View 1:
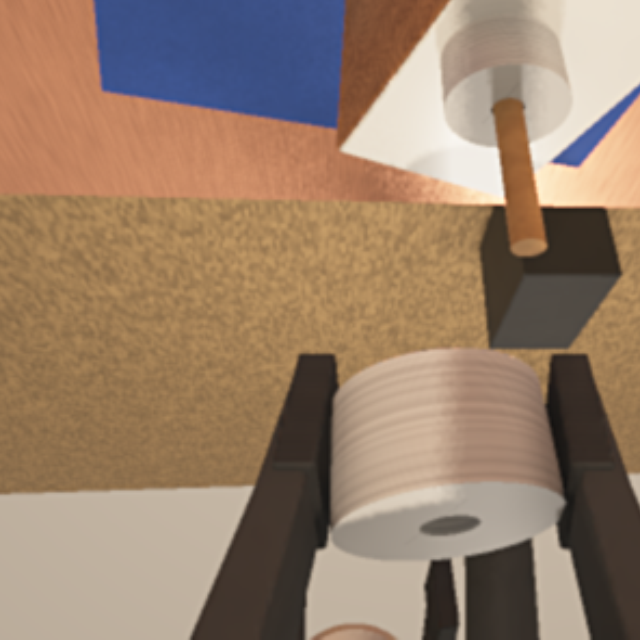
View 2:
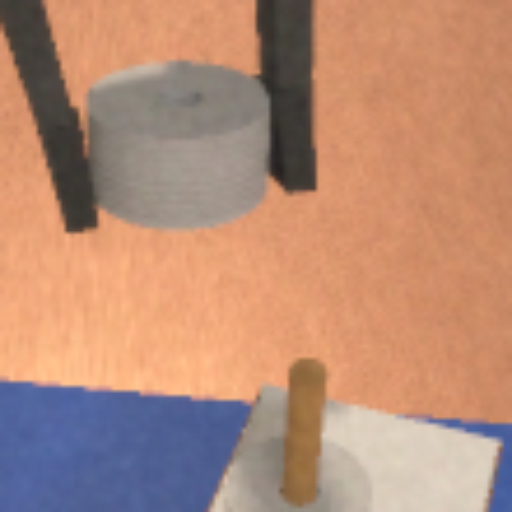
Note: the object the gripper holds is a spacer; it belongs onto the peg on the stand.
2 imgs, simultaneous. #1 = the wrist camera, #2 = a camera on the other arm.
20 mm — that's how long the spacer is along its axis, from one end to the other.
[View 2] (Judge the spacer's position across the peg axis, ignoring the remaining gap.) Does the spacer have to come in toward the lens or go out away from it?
in

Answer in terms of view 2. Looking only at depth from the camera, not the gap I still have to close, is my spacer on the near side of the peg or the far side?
It's on the far side.

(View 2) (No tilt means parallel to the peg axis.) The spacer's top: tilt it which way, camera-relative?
Toward the camera.

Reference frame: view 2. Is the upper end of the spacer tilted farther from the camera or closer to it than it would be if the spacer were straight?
farther

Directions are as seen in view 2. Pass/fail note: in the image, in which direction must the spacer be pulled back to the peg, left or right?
Right
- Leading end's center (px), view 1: [437, 398]
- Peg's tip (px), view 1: [528, 247]
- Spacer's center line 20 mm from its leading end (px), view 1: [449, 522]
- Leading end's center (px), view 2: [178, 184]
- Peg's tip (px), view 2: [308, 372]
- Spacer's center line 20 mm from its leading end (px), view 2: [178, 99]
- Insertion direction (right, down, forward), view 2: [0.03, 0.68, 0.73]
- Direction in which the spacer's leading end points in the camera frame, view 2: [0.00, 0.78, 0.63]
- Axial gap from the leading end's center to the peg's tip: 41 mm
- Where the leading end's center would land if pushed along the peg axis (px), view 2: [184, 322]
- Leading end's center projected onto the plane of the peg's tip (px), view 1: [428, 205]
